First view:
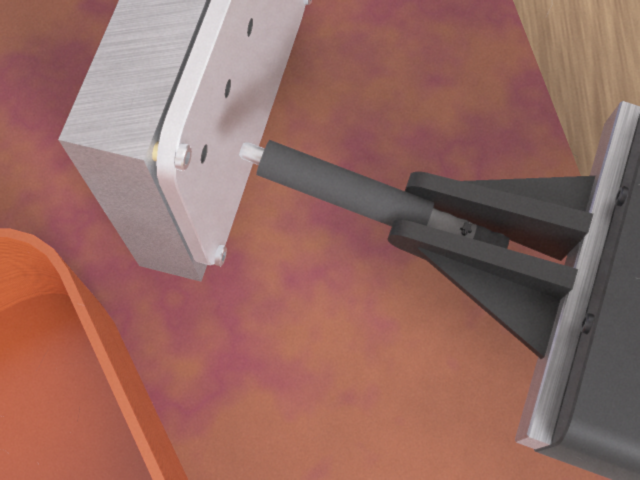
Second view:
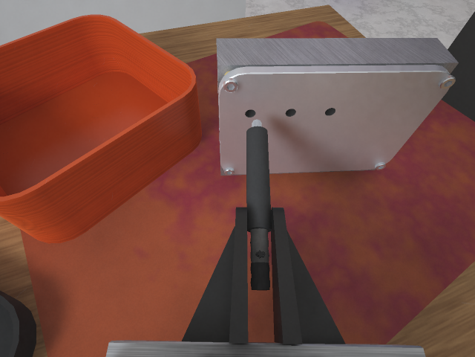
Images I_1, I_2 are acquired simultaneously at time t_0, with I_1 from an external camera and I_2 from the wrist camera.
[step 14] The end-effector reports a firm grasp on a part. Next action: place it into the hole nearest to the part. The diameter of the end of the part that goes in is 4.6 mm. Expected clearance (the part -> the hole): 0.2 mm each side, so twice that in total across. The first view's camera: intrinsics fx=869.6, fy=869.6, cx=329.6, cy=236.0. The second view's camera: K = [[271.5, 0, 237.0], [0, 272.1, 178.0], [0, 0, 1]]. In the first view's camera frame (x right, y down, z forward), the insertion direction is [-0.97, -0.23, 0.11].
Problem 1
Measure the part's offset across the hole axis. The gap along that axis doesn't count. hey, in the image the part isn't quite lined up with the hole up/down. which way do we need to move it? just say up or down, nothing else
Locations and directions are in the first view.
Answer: down

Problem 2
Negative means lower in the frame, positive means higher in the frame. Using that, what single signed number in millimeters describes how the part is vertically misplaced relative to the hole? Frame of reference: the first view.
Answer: +3.5 mm

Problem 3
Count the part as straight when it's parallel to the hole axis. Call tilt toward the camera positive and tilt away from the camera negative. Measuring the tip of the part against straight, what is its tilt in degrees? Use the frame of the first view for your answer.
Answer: +7°

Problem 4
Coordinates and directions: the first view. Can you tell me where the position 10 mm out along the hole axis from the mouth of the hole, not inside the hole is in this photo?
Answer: (240, 162)

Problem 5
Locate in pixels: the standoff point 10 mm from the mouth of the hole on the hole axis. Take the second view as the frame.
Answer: (252, 128)

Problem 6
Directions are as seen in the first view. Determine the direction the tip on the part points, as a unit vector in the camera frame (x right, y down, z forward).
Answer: [-0.93, -0.36, -0.01]

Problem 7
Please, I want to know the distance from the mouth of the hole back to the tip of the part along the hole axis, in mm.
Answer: 10.4

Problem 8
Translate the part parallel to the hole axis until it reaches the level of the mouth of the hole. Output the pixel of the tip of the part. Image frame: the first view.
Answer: (203, 140)

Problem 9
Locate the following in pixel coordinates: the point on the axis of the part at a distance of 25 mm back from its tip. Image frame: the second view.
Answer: (257, 169)

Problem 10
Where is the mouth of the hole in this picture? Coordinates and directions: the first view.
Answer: (204, 154)

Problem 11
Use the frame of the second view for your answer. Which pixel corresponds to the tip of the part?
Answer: (256, 121)

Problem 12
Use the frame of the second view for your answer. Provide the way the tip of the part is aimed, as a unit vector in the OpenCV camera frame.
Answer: [0.01, -0.91, 0.41]

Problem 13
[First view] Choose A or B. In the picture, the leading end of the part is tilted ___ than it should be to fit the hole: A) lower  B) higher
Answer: B

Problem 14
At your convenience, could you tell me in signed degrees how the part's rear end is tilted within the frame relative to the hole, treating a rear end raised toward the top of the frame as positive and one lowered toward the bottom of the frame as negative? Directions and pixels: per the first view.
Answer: -8°

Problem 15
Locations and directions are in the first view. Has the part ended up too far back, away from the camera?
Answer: No

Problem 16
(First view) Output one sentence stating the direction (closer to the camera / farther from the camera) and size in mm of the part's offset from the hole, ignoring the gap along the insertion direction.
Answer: The part is 3.4 mm closer to the camera.

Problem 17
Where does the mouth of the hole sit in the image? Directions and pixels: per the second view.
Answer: (250, 113)

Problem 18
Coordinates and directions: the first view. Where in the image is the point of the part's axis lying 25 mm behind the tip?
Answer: (331, 183)

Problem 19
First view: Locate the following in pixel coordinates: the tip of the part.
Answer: (241, 149)

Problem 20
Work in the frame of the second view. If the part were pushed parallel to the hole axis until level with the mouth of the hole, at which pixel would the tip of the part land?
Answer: (254, 106)

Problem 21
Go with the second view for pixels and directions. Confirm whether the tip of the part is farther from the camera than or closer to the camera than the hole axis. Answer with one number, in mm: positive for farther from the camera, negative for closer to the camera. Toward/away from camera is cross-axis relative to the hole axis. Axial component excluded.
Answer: -4.2

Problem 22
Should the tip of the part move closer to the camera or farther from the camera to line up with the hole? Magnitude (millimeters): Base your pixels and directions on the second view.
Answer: 4.2 mm farther
